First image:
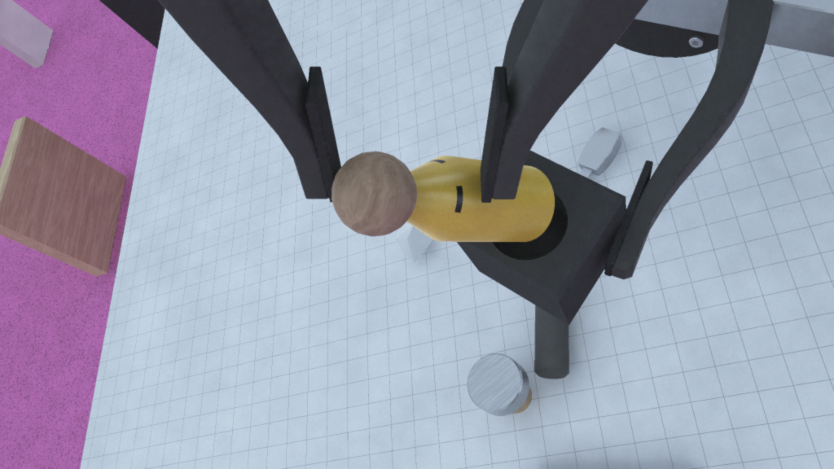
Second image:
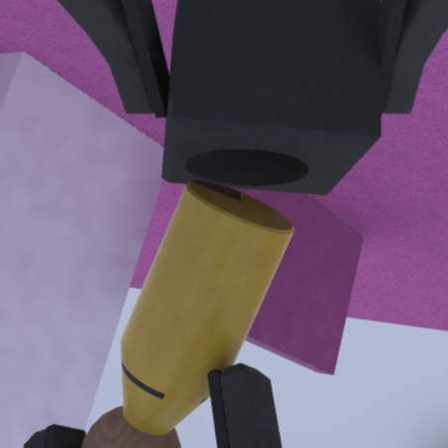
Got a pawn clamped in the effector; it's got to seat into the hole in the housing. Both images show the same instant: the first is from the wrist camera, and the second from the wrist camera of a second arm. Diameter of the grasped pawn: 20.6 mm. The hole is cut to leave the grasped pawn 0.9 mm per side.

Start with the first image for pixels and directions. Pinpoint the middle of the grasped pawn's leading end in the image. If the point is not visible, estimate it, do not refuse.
[524, 203]
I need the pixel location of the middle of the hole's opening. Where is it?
[526, 221]
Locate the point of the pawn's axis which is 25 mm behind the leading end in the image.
[460, 199]
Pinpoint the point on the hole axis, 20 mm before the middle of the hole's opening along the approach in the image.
[515, 194]
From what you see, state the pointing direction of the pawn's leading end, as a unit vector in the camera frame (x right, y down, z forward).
[0.74, 0.01, 0.68]
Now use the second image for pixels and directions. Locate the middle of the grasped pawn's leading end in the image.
[241, 204]
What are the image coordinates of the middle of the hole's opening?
[247, 168]
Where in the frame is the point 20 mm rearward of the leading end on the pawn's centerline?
[197, 304]
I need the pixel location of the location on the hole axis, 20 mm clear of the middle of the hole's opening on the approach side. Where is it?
[242, 278]
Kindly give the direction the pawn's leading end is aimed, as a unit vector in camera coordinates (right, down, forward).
[0.40, -0.90, -0.14]
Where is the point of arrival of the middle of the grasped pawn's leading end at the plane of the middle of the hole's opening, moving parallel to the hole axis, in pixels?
[243, 164]
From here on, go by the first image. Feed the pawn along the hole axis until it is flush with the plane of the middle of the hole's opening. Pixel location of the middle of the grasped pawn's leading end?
[528, 213]
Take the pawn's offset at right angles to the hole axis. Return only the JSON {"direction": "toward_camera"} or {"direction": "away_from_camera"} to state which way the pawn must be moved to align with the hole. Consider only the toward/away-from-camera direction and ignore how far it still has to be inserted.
{"direction": "toward_camera"}
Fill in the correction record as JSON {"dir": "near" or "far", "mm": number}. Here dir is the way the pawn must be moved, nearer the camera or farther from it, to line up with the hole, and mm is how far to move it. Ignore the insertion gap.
{"dir": "near", "mm": 2.1}
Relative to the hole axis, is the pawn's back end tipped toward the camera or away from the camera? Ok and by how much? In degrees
4° toward
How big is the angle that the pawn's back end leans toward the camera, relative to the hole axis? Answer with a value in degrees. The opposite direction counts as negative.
4
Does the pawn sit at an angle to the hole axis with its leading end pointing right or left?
Right
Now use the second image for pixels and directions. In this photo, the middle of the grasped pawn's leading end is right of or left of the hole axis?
Left
